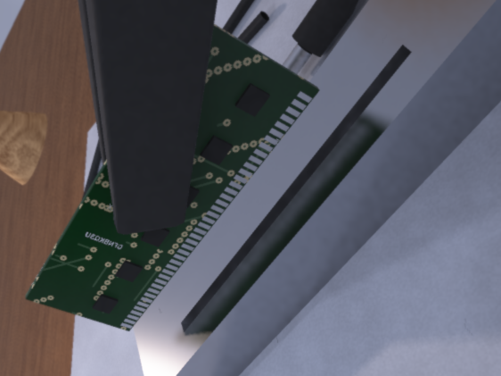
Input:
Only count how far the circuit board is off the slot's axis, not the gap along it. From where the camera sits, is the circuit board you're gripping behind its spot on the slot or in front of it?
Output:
Behind
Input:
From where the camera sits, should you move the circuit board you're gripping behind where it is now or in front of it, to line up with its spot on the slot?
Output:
In front
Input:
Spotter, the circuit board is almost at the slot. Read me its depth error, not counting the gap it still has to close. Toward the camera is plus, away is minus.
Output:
-13.7 mm
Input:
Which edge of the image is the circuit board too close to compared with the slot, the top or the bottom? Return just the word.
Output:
bottom
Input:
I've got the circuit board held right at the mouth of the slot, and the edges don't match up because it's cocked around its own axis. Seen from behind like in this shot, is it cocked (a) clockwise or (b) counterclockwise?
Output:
a
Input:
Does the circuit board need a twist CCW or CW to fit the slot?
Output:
It needs a 2° twist CCW.
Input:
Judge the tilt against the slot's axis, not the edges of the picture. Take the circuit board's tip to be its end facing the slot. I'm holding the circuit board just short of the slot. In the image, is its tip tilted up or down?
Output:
Down
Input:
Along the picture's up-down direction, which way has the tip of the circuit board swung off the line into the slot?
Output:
Downward
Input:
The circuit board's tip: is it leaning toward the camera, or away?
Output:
toward
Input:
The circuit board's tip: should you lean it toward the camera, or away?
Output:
away
